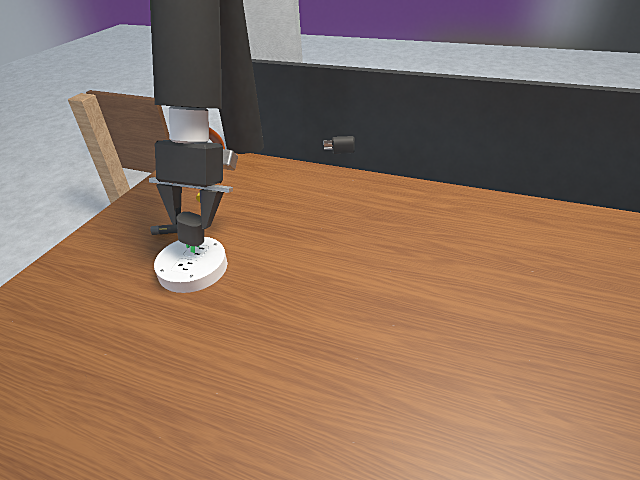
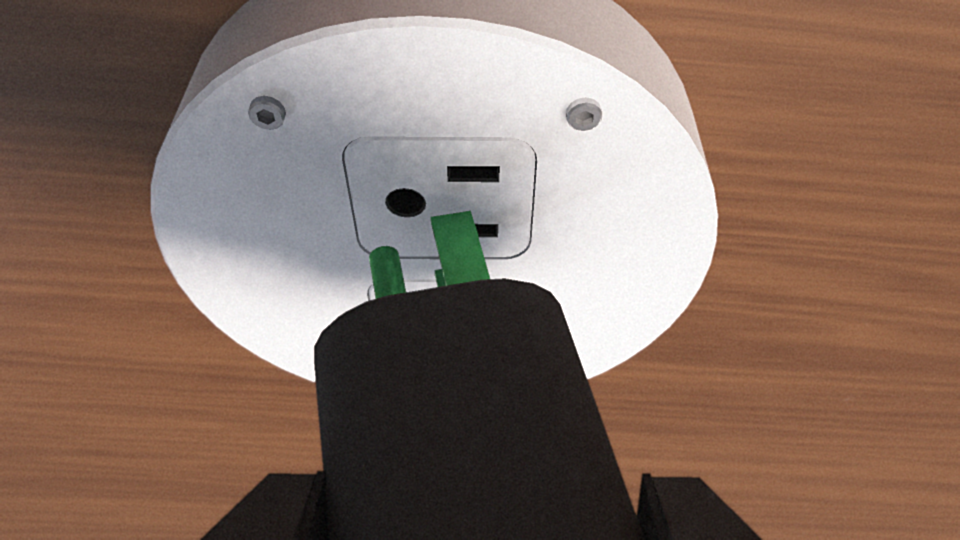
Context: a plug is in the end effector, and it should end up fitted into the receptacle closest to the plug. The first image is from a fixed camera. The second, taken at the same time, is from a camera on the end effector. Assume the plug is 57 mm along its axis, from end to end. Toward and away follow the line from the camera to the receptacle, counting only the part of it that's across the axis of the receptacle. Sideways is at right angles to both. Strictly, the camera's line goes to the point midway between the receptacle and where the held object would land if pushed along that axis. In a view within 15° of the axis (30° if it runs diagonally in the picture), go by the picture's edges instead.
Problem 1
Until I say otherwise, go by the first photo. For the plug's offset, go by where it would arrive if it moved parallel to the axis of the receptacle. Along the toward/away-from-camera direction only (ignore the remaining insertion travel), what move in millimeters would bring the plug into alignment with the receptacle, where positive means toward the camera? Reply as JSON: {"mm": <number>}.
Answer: {"mm": -1}

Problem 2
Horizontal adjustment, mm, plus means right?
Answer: 5 mm

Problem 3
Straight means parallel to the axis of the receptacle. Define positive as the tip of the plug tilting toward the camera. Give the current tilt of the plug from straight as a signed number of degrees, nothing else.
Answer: -8.5

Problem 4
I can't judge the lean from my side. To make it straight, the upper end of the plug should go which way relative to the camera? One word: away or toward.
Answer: away

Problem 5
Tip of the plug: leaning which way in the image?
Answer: Left

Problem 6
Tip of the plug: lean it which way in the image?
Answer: Right
